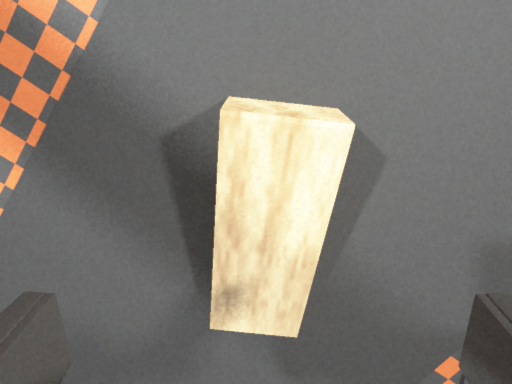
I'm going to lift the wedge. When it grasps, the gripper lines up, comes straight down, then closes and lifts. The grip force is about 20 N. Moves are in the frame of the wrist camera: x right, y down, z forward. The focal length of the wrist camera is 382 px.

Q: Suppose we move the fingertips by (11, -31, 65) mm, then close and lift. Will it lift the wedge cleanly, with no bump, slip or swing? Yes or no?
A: Yes
